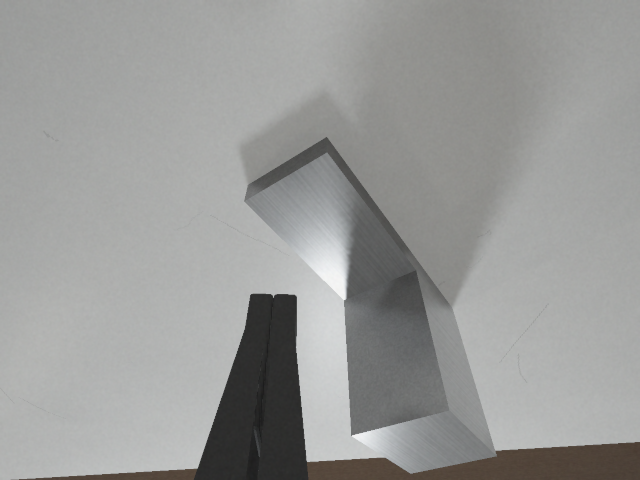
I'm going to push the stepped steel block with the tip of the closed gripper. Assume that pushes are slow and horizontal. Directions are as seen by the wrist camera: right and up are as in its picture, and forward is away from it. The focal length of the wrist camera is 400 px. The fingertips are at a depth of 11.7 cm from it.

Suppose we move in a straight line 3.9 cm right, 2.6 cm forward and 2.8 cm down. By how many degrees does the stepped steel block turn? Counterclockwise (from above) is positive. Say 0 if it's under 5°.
0

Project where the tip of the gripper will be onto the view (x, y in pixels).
(391, 376)

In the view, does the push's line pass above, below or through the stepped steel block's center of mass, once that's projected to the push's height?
Through it

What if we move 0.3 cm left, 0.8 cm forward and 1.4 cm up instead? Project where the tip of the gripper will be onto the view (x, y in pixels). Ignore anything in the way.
(268, 261)

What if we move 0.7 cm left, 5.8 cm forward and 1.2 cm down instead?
(273, 315)

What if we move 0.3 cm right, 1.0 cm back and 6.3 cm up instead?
(281, 81)

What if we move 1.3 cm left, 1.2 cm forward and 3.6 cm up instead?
(237, 193)
